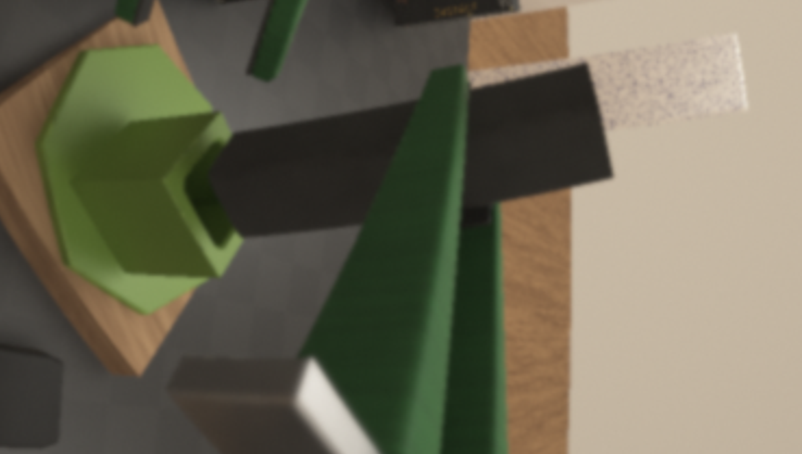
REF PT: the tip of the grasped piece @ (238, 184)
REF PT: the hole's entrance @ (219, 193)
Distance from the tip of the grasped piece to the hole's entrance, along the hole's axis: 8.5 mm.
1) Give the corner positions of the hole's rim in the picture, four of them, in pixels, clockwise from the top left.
(220, 136), (252, 200), (220, 251), (182, 183)

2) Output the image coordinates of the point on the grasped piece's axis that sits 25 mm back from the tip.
(315, 174)

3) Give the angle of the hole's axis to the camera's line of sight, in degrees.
53.5

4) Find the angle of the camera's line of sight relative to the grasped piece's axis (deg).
60.8

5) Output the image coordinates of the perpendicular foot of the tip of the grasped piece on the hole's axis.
(242, 191)

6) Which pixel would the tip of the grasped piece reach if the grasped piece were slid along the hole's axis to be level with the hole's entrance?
(215, 186)

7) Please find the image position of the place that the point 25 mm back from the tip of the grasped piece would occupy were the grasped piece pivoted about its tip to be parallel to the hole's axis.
(312, 179)

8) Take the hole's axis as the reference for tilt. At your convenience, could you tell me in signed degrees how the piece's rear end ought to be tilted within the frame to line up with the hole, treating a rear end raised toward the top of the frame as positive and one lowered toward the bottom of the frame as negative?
-3.0°

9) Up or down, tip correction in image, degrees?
Up 3.0°

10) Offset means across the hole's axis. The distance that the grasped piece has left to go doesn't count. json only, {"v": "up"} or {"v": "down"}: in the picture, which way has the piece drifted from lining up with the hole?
{"v": "up"}

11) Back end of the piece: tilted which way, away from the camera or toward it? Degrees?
Away from the camera, 5.7°

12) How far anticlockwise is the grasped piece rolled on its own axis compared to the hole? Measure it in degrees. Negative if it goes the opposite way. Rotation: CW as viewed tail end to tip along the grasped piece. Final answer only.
0.0

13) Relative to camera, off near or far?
Near

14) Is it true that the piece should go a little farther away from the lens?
Yes

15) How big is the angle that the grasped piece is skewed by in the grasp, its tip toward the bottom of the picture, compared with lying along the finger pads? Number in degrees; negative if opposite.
-0.7
